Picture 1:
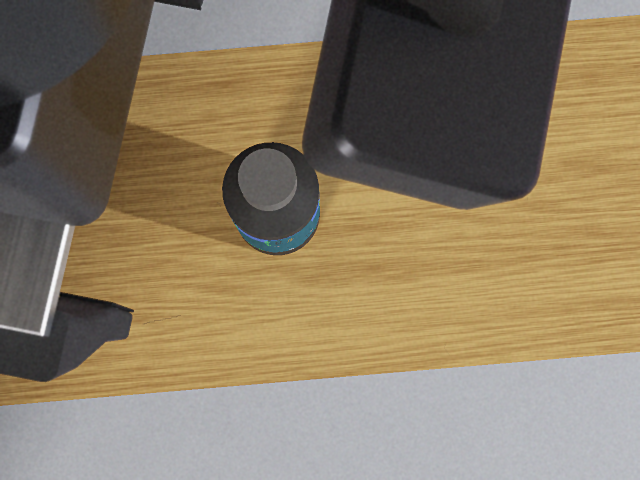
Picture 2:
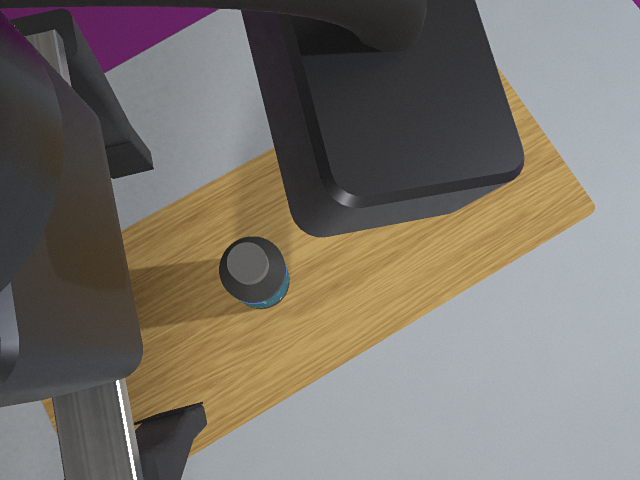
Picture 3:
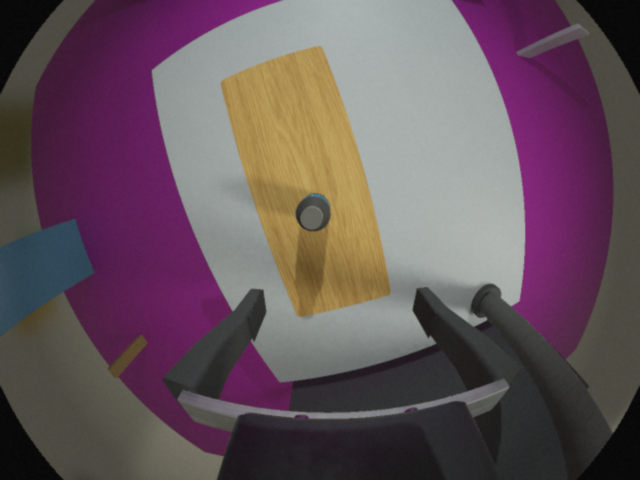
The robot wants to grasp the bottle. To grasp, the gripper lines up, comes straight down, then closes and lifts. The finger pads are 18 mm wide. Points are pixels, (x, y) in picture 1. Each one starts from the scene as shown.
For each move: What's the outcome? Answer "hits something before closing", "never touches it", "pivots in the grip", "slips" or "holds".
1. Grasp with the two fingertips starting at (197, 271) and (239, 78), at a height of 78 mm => slips
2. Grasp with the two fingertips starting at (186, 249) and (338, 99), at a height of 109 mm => never touches it
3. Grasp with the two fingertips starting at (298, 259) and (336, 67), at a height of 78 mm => slips
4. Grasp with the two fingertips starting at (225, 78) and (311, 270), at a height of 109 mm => never touches it
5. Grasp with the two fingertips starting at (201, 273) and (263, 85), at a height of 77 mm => slips
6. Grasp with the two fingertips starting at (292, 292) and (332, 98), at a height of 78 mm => slips
